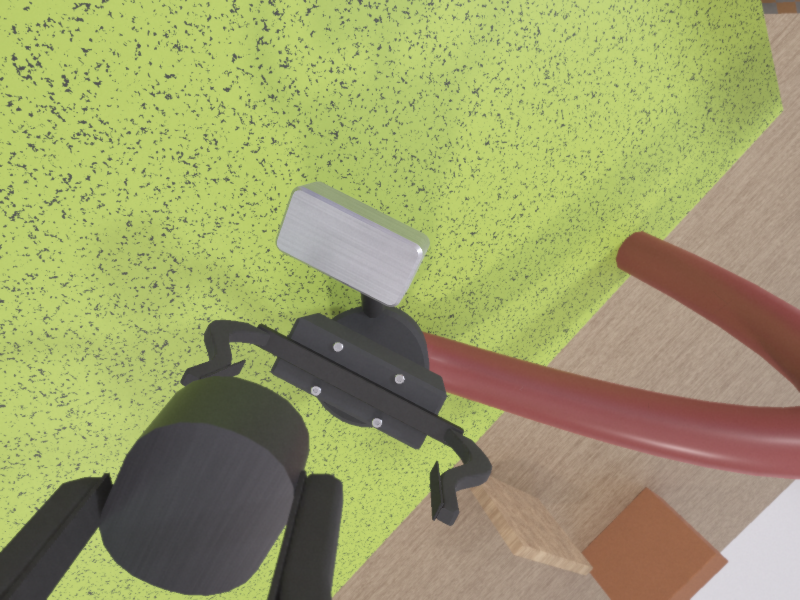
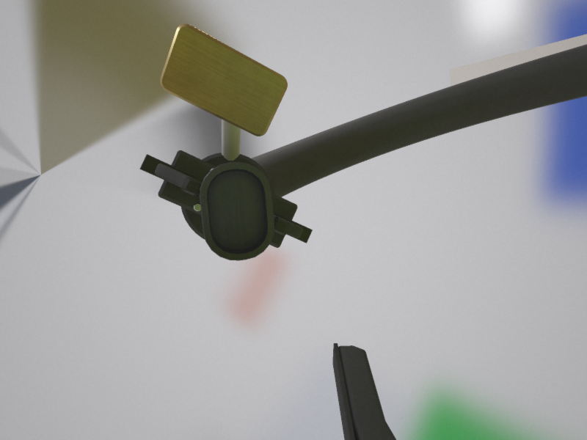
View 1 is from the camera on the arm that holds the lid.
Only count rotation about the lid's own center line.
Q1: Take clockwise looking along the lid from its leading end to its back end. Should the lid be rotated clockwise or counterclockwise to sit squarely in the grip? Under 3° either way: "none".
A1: clockwise
